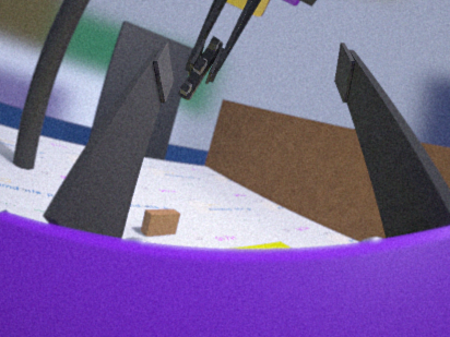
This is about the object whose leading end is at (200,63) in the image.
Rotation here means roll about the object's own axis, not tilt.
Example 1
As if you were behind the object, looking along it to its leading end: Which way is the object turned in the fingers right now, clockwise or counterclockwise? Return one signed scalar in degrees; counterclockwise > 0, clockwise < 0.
7.4
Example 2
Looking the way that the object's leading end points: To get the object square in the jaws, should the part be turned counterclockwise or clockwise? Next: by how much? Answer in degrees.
Clockwise, 7.4°
